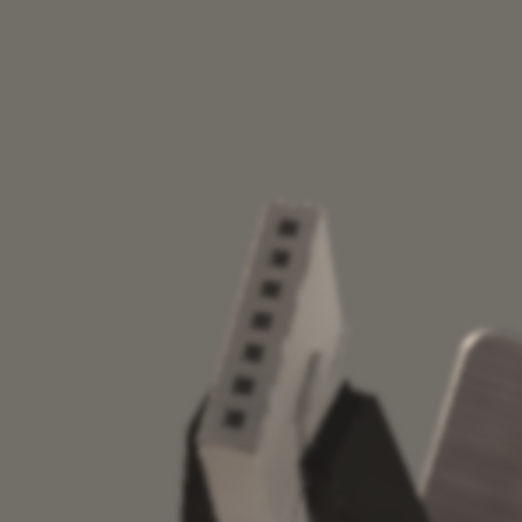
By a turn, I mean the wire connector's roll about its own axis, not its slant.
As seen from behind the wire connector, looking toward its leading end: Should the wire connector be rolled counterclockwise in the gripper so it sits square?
yes
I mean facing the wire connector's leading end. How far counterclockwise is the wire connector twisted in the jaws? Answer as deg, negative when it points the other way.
12
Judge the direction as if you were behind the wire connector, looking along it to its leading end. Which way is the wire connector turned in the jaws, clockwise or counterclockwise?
clockwise
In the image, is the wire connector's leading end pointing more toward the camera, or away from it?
toward
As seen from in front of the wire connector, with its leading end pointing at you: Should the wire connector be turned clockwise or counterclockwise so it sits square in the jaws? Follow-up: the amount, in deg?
clockwise, 12 degrees
